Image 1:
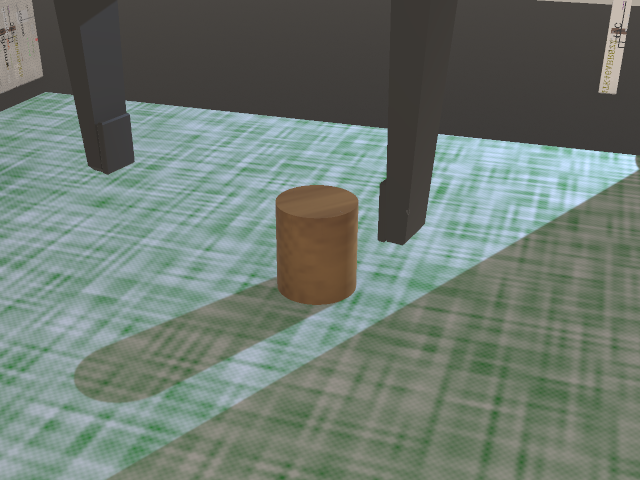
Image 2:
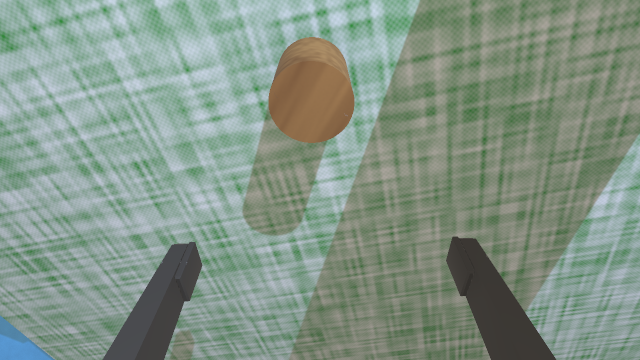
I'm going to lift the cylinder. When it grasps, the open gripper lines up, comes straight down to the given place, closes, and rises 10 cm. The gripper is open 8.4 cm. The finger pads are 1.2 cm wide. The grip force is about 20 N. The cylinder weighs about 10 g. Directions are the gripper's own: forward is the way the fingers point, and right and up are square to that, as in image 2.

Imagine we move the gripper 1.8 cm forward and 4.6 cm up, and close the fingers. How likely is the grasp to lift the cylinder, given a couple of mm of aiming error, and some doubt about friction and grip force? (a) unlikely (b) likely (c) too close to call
c
